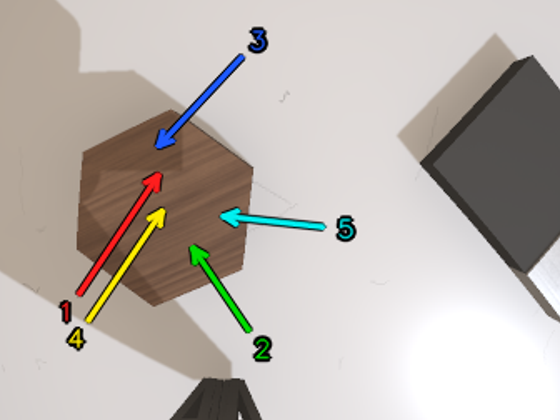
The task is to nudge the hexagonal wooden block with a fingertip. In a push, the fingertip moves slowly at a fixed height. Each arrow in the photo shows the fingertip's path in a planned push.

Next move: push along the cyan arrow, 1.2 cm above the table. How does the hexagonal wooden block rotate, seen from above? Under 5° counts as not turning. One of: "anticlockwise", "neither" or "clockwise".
neither
